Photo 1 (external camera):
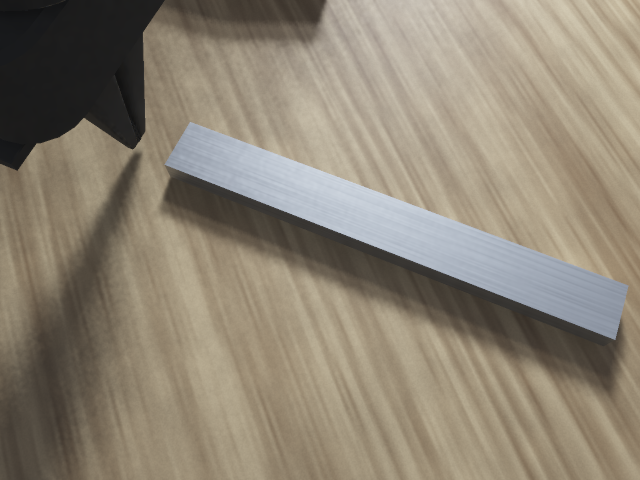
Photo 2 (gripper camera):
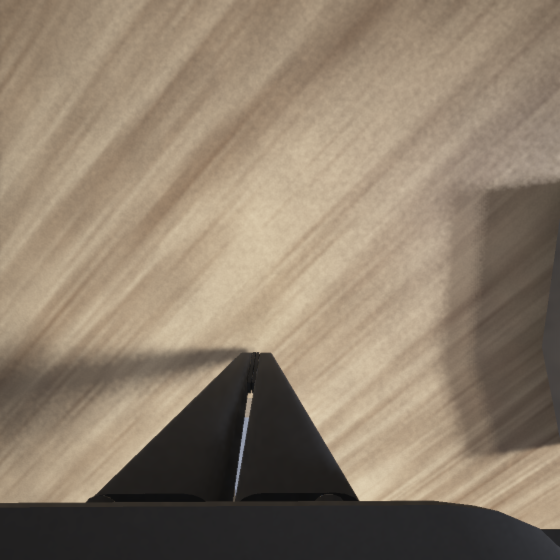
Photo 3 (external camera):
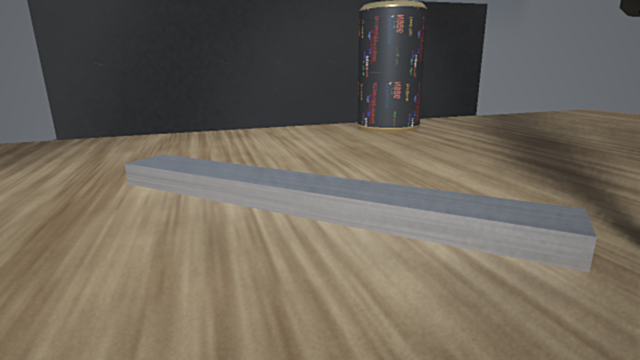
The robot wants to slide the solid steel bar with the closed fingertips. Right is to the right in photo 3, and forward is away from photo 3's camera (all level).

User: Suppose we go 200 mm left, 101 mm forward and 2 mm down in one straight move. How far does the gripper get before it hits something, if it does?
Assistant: About 21 mm
